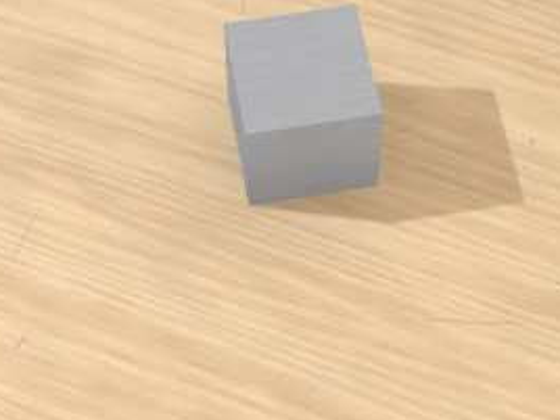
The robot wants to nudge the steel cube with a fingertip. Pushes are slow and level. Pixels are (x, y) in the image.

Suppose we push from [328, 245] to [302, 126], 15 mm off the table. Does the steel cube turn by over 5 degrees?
No.
